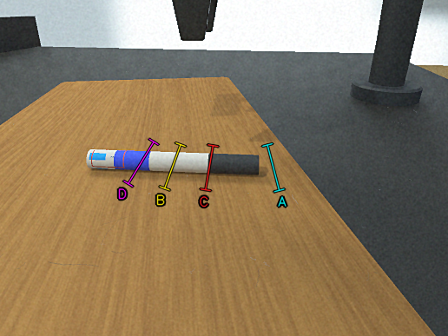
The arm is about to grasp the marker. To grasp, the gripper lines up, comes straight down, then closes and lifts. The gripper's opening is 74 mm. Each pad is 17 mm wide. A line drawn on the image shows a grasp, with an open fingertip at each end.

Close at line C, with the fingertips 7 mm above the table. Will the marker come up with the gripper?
Yes
